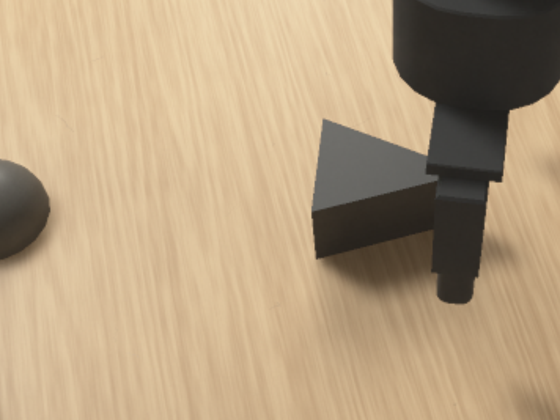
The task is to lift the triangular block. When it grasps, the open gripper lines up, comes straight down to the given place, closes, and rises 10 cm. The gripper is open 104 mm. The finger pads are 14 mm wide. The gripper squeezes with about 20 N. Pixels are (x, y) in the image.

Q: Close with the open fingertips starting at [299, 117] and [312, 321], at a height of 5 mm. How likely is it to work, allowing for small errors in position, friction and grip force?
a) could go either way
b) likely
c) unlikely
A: a
